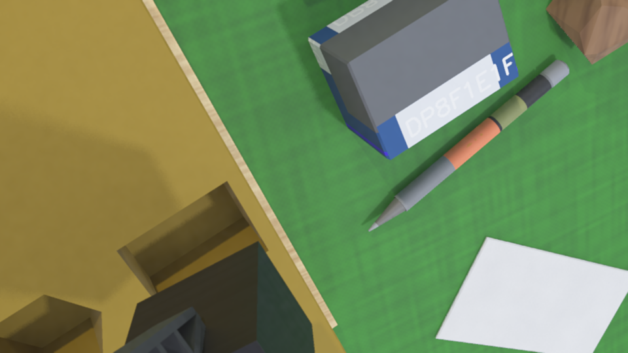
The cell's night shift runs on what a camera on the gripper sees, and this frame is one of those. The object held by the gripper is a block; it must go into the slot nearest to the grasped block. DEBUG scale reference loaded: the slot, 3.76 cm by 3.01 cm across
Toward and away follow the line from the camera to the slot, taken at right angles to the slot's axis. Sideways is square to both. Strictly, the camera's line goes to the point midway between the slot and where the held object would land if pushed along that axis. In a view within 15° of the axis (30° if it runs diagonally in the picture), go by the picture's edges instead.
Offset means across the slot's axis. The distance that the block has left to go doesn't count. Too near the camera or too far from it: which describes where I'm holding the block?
Too near the camera.
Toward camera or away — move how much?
1 mm away from the camera.
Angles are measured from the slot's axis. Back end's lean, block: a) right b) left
b
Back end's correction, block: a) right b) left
a
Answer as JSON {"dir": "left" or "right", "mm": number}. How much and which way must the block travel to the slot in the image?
{"dir": "right", "mm": 2}
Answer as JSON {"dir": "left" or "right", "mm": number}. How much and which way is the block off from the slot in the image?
{"dir": "left", "mm": 2}
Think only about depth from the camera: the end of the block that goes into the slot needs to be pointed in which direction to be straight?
Toward the camera
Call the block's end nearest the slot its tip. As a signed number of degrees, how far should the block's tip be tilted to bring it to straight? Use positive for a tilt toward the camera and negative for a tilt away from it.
+12°
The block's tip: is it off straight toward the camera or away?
Away, by 12°.
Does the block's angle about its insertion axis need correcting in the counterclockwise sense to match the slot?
No.
